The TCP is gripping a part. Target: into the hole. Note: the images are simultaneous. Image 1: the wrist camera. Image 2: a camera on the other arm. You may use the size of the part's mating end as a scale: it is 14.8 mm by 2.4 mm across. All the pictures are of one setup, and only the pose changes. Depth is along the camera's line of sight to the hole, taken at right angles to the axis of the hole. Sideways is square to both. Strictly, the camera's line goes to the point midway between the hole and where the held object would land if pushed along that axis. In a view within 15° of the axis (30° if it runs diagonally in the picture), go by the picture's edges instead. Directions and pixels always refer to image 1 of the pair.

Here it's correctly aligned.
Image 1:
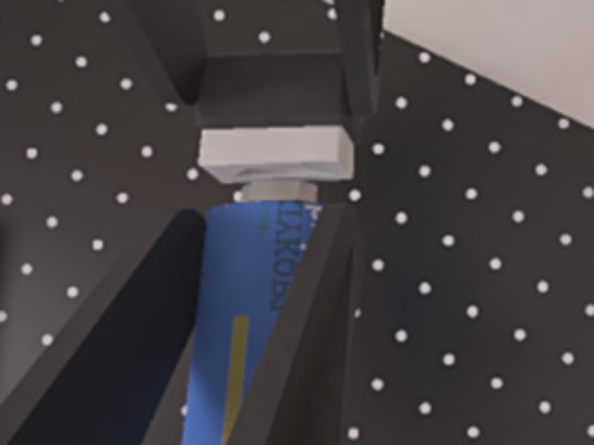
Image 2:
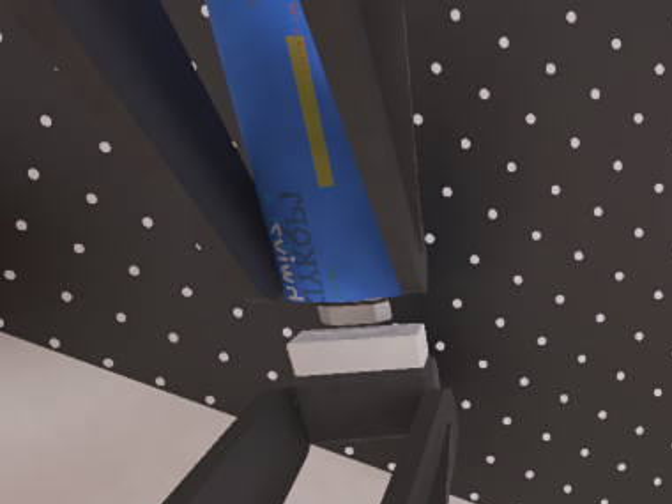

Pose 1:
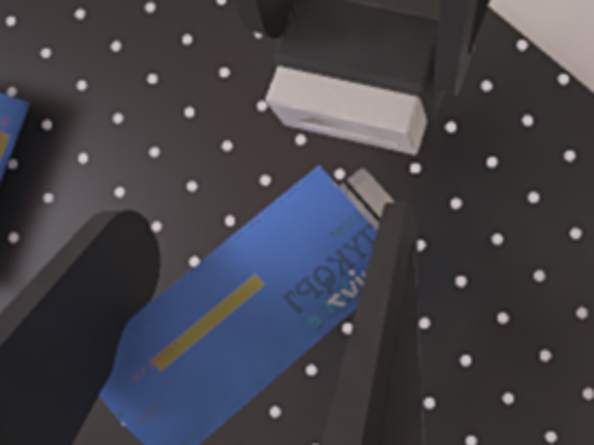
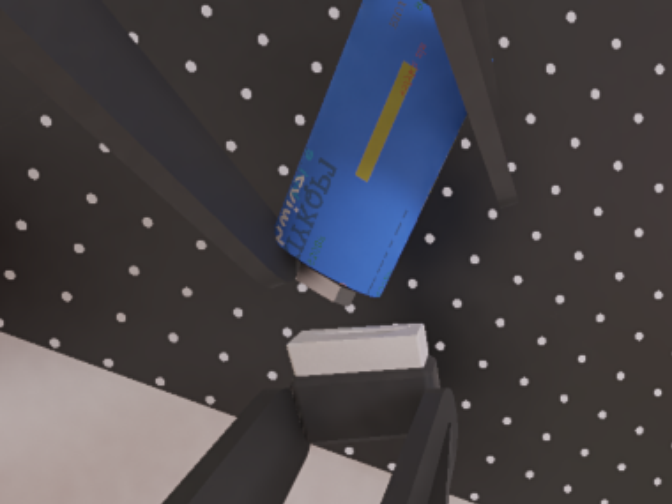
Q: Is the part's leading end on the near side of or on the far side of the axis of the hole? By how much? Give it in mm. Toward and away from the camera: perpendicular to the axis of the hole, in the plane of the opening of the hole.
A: 5.1 mm to the far side

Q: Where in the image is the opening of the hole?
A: (342, 129)
